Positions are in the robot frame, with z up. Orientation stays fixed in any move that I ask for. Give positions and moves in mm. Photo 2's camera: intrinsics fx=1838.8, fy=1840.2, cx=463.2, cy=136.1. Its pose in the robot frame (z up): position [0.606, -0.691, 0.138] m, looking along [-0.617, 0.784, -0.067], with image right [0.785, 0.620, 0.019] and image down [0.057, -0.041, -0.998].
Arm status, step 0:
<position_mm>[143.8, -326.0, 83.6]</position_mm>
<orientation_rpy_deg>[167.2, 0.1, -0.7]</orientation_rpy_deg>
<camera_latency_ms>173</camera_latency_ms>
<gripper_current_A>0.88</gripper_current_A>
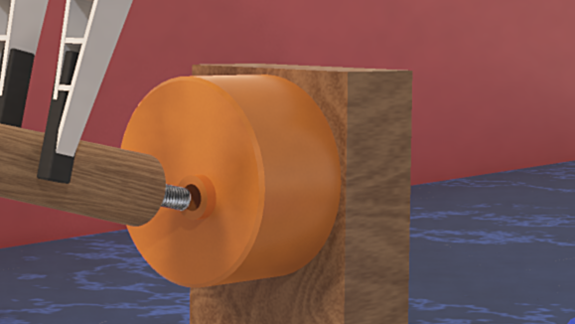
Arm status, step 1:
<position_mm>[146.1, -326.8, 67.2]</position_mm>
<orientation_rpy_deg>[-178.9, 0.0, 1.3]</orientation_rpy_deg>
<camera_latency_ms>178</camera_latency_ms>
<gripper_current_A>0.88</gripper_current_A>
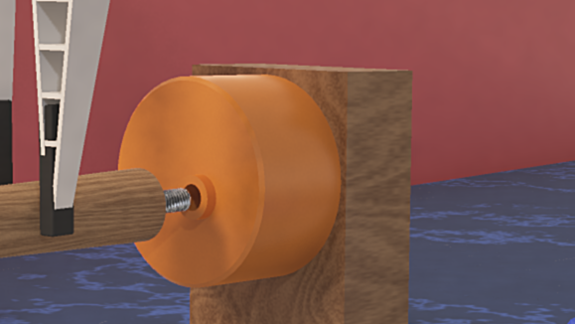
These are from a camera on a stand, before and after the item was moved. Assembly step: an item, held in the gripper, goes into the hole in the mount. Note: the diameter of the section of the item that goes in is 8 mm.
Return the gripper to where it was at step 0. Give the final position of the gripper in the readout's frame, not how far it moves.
[143.8, -326.0, 83.6]

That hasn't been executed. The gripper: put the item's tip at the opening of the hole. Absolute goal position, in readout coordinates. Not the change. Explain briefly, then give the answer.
Now at [146.1, -326.8, 67.2]
Move by [1.8, 2.2, 0.6]
x: 146.1 + 1.8 = 147.9
y: -326.8 + 2.2 = -324.6
z: 67.2 + 0.6 = 67.8
Answer: [147.9, -324.6, 67.8]
